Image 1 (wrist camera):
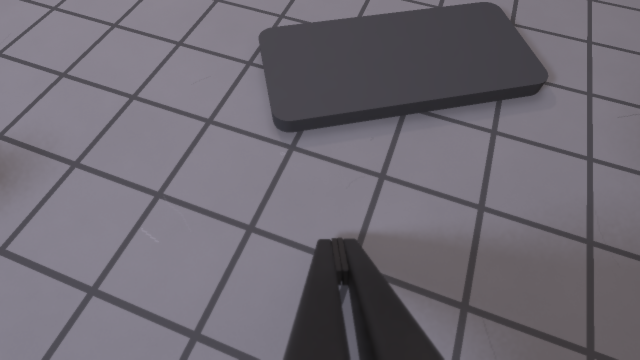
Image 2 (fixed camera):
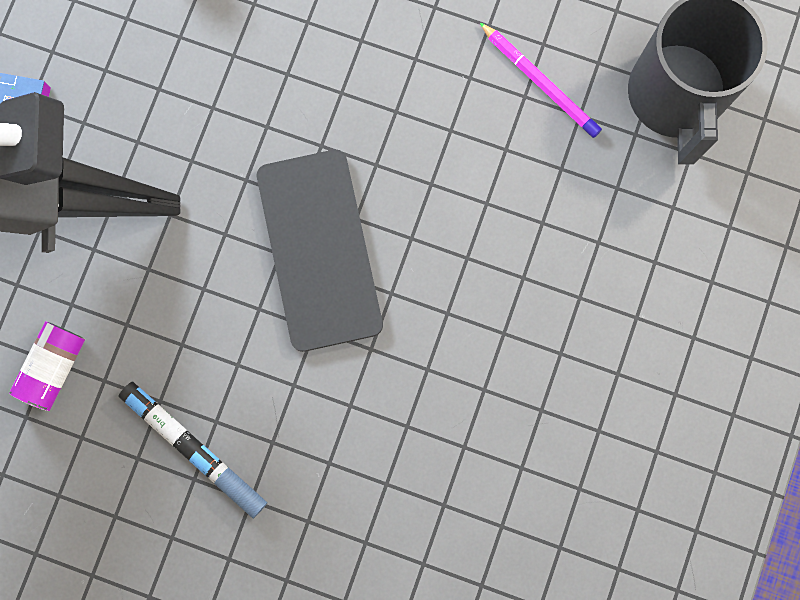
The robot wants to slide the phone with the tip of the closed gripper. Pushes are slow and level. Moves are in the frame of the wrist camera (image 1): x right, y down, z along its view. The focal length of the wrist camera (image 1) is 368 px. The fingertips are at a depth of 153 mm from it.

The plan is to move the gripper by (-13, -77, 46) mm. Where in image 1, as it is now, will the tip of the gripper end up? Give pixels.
(308, 86)

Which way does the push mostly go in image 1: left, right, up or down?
up

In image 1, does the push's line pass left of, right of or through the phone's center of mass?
Left of it

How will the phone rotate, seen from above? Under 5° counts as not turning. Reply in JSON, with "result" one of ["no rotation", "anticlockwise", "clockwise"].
{"result": "clockwise"}
